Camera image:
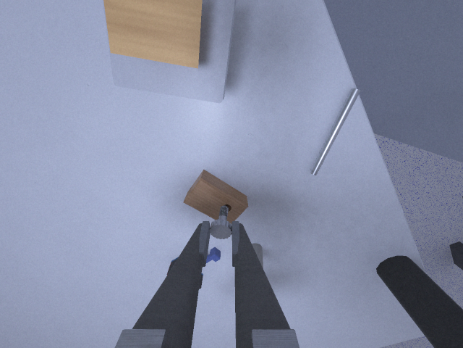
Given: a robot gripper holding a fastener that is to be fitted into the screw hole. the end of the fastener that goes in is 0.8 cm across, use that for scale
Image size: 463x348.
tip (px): (224, 208)
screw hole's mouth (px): (226, 208)
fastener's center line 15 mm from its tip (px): (222, 220)
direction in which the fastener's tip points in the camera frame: [0.08, -0.55, 0.83]
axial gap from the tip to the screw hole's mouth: 5 mm
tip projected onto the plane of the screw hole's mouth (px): (224, 205)
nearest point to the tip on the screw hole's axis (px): (226, 211)

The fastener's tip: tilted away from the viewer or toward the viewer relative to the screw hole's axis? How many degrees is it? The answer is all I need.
7° toward

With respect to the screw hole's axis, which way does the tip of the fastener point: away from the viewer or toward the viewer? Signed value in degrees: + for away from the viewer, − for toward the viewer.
-7
